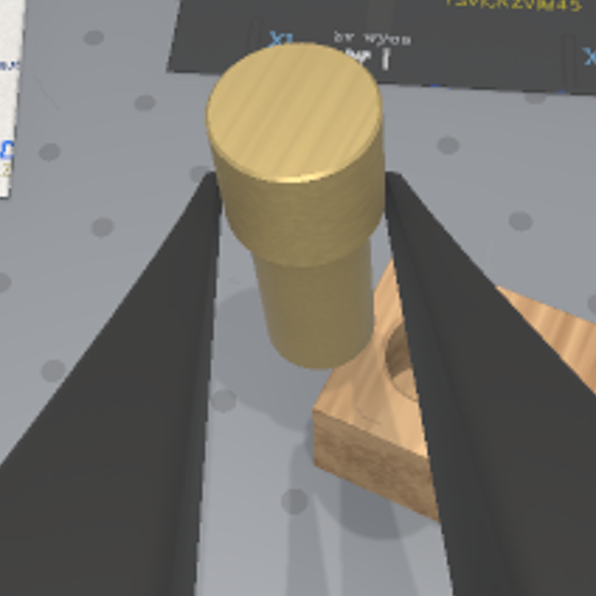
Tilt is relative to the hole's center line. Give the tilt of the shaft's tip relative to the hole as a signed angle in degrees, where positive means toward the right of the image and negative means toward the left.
+3°
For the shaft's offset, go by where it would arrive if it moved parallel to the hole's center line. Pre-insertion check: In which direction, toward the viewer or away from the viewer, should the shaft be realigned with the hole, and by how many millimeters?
Away from the viewer, 2.6 mm
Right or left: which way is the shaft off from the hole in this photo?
It's off to the left.
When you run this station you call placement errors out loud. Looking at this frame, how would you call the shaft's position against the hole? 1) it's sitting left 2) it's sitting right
1
